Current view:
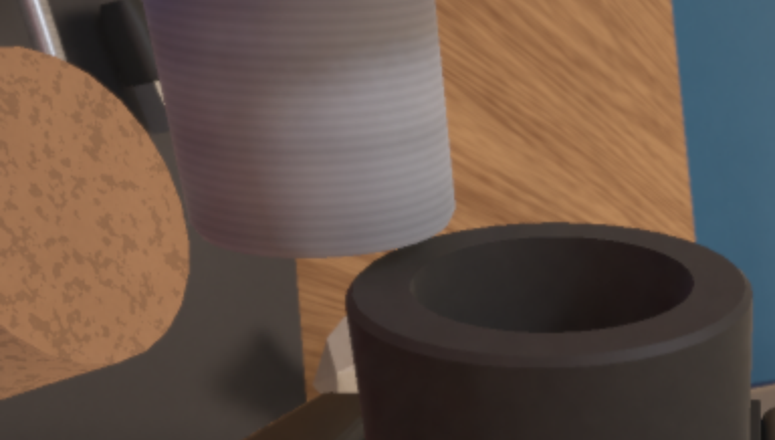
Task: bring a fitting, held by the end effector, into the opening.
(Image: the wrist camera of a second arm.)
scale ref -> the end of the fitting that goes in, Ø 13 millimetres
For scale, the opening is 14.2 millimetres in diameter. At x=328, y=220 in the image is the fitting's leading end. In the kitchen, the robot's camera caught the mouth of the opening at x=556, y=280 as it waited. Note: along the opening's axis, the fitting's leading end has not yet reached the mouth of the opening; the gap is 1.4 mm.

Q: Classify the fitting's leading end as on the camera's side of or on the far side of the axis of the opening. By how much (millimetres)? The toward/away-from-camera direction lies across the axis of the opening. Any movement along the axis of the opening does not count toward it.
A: far side, 6.8 mm
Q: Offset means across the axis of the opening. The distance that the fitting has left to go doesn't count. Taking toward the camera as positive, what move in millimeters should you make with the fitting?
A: 6.8 mm
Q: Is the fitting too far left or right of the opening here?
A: left
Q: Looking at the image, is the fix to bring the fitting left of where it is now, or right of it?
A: The fix is to bring it right.
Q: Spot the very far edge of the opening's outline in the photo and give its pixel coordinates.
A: x=541, y=237
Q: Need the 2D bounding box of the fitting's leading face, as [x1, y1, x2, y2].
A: [197, 188, 449, 258]
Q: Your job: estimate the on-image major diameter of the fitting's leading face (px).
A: 252 px
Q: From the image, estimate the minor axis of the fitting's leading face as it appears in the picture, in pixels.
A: 69 px
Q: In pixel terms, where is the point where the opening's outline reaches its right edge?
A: x=691, y=273
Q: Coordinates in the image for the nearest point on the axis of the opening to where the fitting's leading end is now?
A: x=554, y=253
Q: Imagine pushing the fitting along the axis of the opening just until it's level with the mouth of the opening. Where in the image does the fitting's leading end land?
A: x=332, y=246
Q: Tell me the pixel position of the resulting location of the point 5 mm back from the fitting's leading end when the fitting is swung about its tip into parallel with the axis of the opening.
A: x=313, y=124
